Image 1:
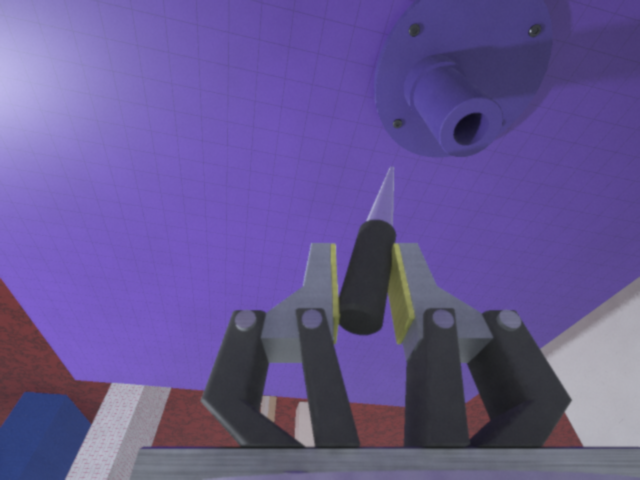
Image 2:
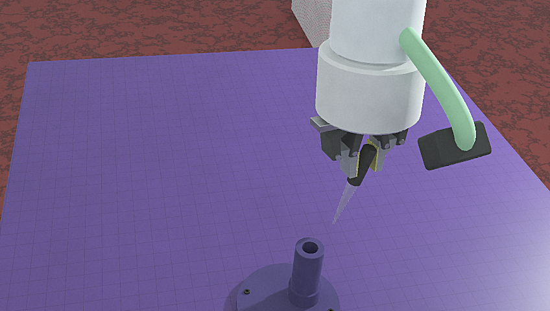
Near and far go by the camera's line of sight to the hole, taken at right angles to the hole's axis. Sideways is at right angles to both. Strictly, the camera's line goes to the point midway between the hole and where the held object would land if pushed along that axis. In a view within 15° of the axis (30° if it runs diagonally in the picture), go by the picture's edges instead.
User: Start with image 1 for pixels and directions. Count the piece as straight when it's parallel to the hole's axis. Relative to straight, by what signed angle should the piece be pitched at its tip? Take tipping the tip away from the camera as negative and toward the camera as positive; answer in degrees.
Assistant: +11°

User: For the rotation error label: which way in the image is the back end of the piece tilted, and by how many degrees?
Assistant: Left, 12°

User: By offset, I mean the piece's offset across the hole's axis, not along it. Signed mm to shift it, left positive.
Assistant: -34 mm
